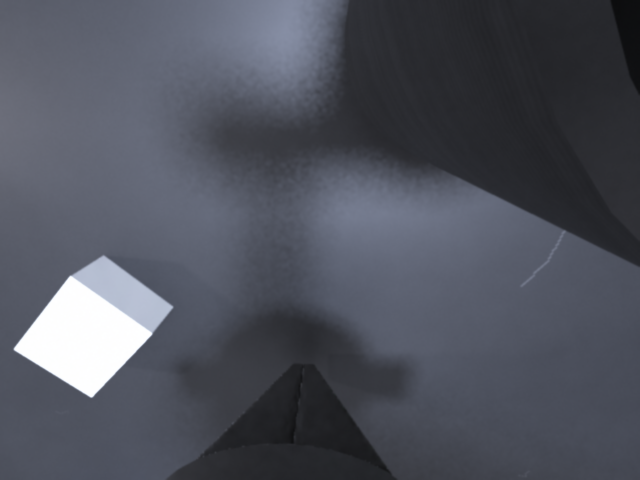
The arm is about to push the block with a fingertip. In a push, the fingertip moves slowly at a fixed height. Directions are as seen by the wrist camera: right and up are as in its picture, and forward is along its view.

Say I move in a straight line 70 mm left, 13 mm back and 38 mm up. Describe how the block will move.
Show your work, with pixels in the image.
The push goes from (303, 376) to (106, 286).
In the image, it goes mostly left.
The center of mass is at (97, 327).
The push's line passes above the center of mass.
Pushing left, above the center of mass, turns it counterclockwise.
Answer: It slides, and turns counterclockwise by about 45° (seen from above).
